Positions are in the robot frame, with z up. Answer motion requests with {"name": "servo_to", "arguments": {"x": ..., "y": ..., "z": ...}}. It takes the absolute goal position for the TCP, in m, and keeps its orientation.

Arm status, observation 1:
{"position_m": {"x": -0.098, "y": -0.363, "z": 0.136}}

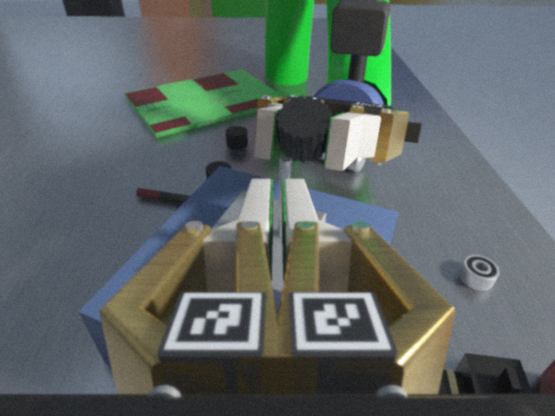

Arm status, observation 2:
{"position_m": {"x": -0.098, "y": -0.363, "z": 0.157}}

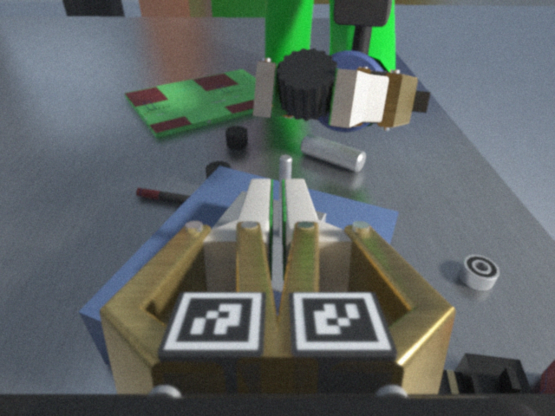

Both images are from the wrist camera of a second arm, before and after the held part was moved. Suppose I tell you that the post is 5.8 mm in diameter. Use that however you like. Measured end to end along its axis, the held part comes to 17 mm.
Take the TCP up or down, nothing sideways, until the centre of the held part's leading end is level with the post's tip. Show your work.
Now at {"x": -0.098, "y": -0.363, "z": 0.157}
Move by {"x": 0.000, "y": 0.000, "z": -0.031}
x: -0.098 + 0.000 = -0.098
y: -0.363 + 0.000 = -0.363
z: 0.157 - 0.031 = 0.126
Final answer: {"name": "servo_to", "arguments": {"x": -0.098, "y": -0.363, "z": 0.126}}
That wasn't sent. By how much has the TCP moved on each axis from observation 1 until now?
{"x": 0.000, "y": 0.000, "z": 0.021}
